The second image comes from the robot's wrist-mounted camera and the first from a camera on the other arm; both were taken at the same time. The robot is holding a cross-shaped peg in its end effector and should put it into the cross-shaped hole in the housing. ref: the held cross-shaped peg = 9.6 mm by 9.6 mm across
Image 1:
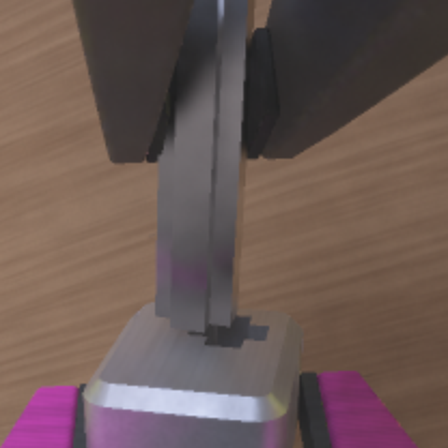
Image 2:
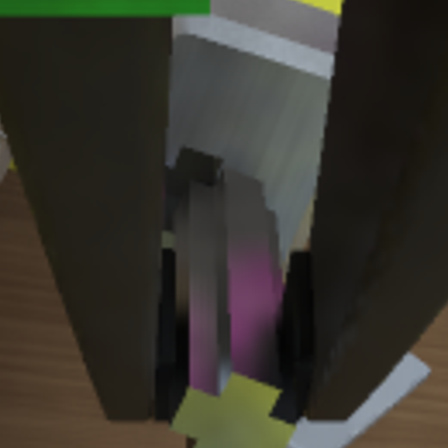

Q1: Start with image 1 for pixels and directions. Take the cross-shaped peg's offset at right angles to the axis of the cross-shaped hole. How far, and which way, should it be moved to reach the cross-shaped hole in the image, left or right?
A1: 4.1 mm right
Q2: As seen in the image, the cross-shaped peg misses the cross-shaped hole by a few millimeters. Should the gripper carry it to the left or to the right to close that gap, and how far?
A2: To the right, 4.1 mm
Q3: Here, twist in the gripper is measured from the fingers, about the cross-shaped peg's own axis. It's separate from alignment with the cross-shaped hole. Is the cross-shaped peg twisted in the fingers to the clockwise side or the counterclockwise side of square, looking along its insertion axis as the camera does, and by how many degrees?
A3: the clockwise side, 22 degrees
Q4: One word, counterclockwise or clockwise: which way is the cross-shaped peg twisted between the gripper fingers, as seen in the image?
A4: clockwise
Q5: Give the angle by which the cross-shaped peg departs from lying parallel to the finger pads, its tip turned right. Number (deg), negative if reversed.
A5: -2
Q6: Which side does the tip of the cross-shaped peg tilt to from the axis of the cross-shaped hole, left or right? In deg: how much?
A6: 2 degrees left
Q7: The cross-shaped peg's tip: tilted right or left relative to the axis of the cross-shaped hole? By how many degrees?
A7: 2 degrees left
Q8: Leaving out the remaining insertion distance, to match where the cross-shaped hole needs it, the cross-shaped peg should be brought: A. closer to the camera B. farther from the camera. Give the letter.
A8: A
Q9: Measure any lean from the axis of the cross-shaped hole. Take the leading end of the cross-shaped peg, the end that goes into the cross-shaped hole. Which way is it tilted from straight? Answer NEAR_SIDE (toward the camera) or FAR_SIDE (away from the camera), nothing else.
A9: FAR_SIDE
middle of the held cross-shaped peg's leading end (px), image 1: (196, 314)
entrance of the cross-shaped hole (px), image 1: (228, 330)
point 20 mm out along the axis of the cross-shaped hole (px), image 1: (231, 176)
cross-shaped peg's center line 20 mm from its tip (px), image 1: (202, 161)
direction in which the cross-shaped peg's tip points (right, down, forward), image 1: [-0.03, 0.89, 0.45]
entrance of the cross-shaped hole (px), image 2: (186, 193)
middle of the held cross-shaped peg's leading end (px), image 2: (225, 213)
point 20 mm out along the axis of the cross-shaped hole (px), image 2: (192, 286)
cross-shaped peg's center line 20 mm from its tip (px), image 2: (228, 302)
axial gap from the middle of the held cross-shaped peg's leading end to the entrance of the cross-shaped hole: 0.0018 m
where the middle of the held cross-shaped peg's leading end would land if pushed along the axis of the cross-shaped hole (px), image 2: (224, 205)
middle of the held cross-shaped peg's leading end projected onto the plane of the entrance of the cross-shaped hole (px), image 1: (196, 327)
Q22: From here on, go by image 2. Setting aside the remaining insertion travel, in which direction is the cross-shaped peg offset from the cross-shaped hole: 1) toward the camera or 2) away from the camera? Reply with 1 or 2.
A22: 2
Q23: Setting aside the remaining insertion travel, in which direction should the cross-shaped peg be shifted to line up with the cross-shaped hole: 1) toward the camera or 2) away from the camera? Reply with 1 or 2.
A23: 1
